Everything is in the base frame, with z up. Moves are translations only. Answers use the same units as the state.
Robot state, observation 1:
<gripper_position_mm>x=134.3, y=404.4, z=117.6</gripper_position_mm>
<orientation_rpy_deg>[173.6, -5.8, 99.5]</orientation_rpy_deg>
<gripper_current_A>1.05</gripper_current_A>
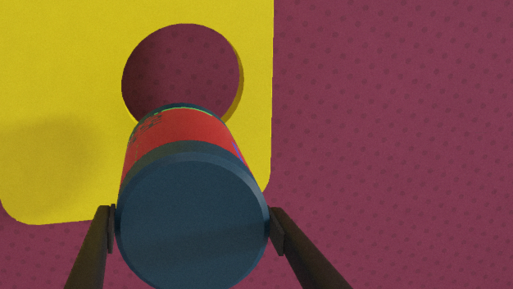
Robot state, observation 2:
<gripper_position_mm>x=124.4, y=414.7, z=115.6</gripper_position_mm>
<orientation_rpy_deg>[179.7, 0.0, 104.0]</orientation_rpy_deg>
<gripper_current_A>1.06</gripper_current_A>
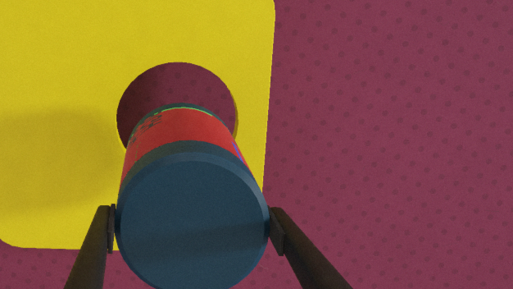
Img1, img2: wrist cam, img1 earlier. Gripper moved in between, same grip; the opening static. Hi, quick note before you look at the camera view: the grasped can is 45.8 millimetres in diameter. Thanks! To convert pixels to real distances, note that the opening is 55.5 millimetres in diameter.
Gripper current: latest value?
1.06 A

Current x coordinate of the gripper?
124.4 mm
